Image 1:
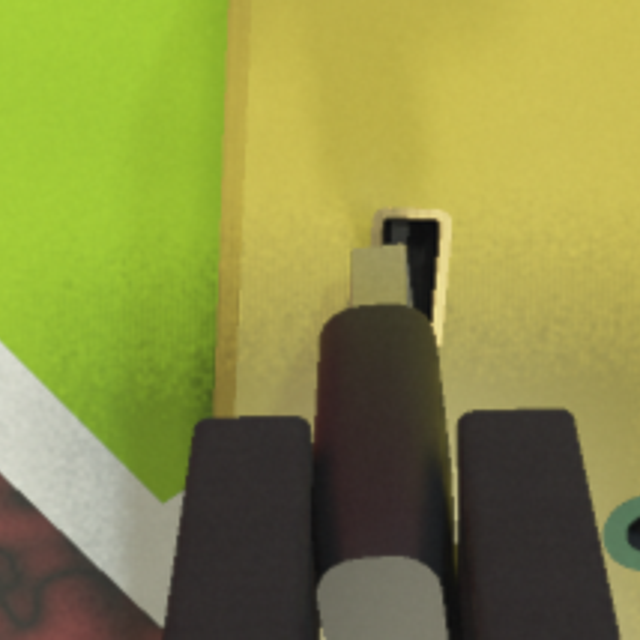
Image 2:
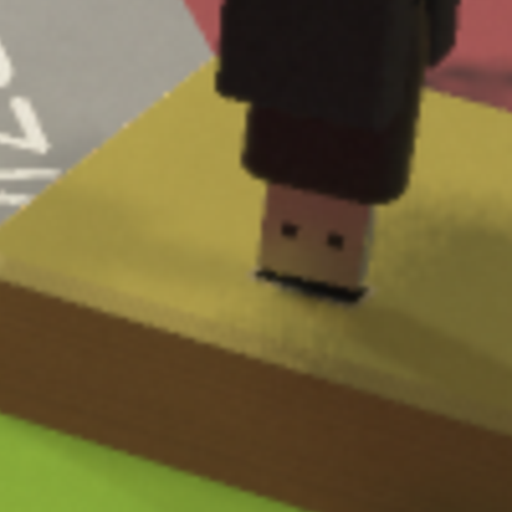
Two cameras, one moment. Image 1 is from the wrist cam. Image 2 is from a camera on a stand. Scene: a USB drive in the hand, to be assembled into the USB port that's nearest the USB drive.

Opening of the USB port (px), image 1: x=407, y=281
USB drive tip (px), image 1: x=385, y=305
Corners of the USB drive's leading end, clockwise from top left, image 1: x=350, y=247, x=404, y=242, x=419, y=362, x=366, y=367
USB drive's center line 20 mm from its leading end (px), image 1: x=387, y=477
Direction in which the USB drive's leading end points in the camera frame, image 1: [0.01, -0.37, 0.93]
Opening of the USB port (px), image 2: x=311, y=283
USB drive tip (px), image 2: x=312, y=271
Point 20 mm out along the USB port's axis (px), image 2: x=327, y=123
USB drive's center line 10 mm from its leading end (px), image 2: x=322, y=193
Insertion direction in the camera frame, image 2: [-0.05, 0.83, 0.55]
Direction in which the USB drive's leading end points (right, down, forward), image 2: [-0.07, 0.81, 0.58]
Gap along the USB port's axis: 2.6 mm
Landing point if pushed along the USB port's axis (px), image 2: x=310, y=291
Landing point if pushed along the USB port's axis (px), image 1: x=384, y=288
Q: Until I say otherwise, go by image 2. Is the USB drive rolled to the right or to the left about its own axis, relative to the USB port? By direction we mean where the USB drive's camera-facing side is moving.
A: Right
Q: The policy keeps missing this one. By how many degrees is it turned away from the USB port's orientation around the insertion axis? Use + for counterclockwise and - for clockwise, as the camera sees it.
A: 10°
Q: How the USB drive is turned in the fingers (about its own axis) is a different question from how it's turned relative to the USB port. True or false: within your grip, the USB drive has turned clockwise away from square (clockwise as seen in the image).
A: False
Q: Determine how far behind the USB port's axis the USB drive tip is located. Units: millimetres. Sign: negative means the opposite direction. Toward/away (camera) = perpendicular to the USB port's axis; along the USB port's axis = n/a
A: -2.0
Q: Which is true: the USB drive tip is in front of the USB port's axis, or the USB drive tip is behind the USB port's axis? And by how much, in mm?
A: 2.0 mm in front
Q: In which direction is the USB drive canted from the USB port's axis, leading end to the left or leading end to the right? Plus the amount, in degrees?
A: 2° left
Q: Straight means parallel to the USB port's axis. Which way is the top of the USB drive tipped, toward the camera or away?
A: toward
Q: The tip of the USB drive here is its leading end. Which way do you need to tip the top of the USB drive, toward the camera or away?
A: away
